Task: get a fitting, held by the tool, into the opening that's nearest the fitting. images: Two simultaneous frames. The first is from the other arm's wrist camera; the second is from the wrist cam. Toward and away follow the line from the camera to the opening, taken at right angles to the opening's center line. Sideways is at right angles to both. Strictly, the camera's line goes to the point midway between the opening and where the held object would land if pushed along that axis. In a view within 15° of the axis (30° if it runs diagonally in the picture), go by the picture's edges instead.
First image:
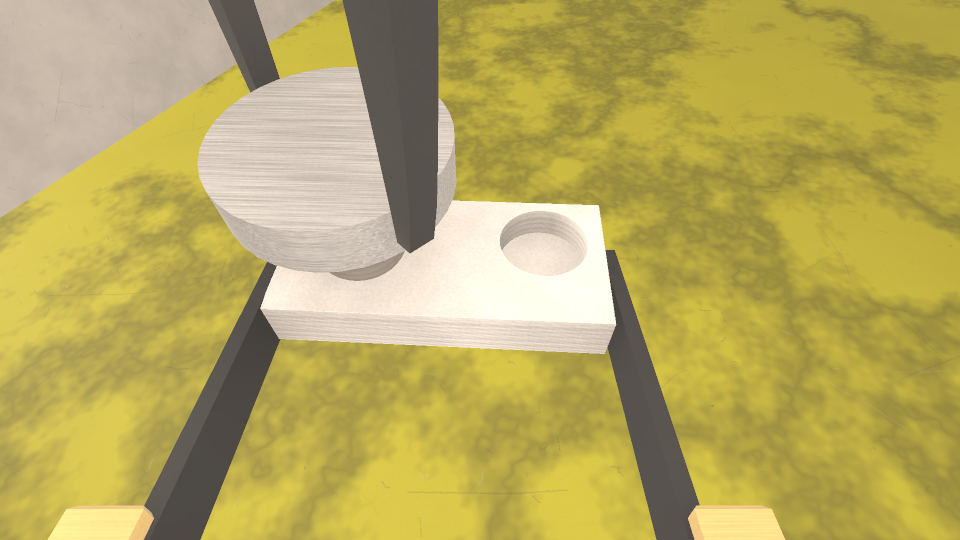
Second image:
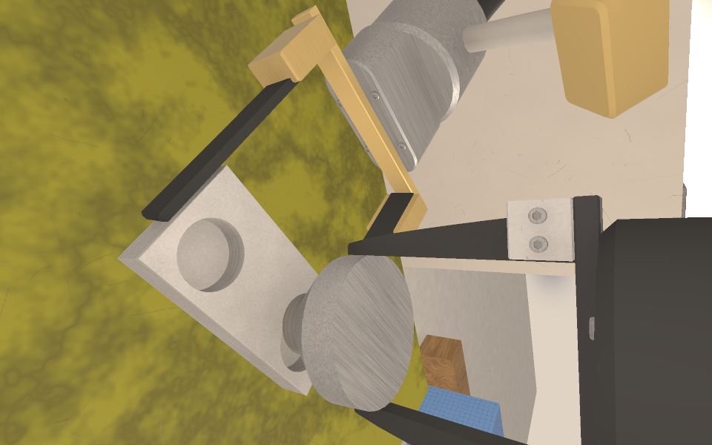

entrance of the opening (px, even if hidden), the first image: (349, 234)
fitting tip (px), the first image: (363, 246)
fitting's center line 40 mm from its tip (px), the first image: (330, 138)
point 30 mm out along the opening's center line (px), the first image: (323, 155)
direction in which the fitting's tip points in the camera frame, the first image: [-0.01, 0.59, 0.81]
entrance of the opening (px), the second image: (302, 340)
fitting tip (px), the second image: (303, 323)
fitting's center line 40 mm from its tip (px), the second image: (378, 328)
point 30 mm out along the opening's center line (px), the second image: (356, 350)
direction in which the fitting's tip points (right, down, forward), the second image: [-0.81, 0.10, 0.57]
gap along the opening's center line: 0.09 cm
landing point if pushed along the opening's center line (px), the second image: (301, 323)
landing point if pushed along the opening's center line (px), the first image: (363, 248)

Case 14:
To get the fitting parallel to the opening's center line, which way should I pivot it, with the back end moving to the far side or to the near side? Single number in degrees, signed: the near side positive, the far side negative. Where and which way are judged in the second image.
0

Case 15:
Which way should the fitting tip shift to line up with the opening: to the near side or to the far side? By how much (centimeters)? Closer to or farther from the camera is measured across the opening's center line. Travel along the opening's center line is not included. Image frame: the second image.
far side, 0.30 cm
